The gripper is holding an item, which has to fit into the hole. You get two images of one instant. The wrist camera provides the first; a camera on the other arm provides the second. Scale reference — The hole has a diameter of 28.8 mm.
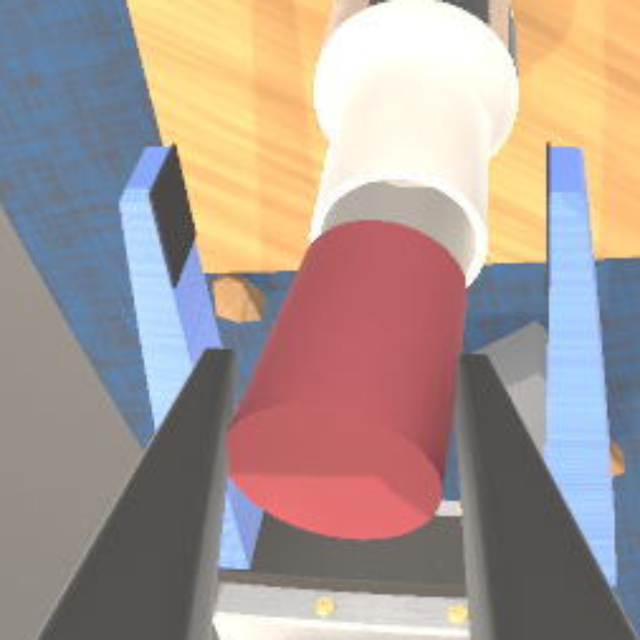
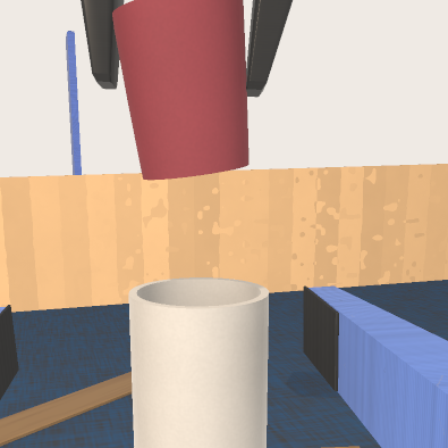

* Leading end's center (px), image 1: (384, 283)
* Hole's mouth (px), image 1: (398, 243)
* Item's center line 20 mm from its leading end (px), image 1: (357, 379)
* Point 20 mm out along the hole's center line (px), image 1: (389, 316)
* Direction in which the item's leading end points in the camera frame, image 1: [0.20, -0.61, 0.77]
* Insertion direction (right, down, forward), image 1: [0.10, -0.55, 0.83]
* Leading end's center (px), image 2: (195, 171)
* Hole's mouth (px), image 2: (198, 291)
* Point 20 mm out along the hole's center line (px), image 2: (197, 204)
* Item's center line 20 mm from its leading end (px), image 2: (185, 86)
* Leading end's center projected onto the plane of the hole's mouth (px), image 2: (196, 279)
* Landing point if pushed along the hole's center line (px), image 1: (397, 182)

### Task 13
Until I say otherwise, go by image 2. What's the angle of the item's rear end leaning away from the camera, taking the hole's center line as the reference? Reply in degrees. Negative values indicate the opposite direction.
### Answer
-4.3

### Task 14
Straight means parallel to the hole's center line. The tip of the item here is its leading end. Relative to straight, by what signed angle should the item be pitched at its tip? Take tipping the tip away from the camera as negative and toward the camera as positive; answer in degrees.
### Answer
+4.3°

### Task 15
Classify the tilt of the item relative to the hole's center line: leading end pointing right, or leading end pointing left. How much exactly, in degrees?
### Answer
6.0° right

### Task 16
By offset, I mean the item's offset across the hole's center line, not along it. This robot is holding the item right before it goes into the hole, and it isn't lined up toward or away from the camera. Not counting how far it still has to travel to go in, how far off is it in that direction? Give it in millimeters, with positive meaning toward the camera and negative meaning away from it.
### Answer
-13.6 mm

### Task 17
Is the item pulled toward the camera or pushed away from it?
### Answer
pushed
